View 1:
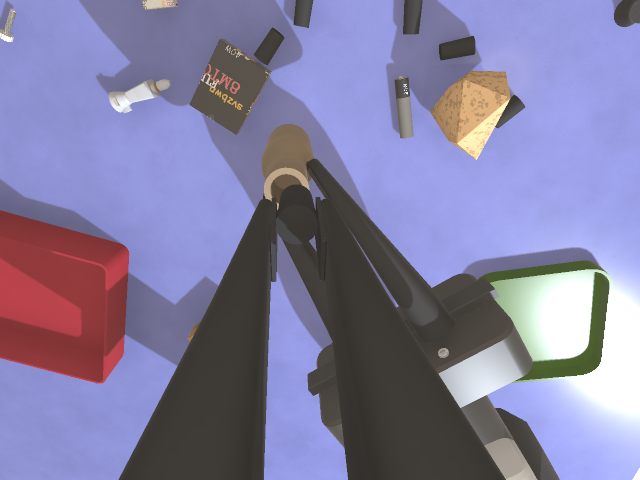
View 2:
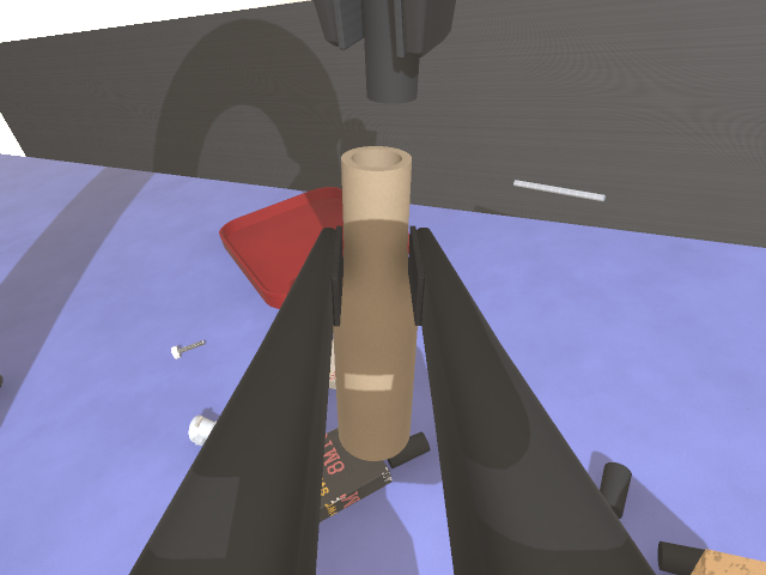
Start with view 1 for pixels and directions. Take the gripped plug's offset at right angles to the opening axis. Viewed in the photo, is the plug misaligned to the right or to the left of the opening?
Right
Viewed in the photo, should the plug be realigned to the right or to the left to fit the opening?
Left
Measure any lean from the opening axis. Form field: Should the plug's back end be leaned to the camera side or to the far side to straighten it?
The back end should be leaned 2° to the camera side.
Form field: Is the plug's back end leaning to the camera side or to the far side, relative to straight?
The back end leans 2° to the far side.
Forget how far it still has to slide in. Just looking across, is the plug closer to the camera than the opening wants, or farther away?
closer
